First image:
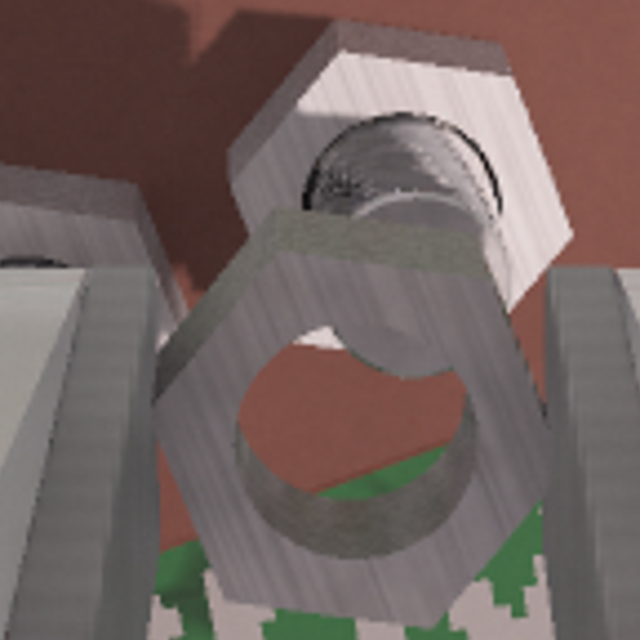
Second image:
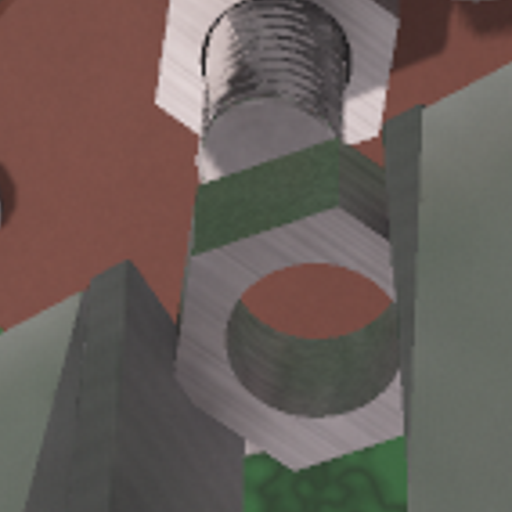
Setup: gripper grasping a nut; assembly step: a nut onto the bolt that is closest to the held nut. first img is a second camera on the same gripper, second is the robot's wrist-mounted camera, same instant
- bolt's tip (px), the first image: (416, 286)
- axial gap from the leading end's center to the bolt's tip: 13.0 mm
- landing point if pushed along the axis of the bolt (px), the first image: (337, 289)
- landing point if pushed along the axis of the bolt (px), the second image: (320, 136)
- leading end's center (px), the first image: (349, 387)
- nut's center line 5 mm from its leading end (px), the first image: (354, 427)
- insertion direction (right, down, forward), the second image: [0.03, -0.35, 0.93]
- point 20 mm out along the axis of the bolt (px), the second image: (258, 371)

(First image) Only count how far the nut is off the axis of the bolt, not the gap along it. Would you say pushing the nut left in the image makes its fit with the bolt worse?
Yes
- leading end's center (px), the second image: (316, 264)
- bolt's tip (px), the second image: (270, 163)
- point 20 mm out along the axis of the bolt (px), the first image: (445, 444)
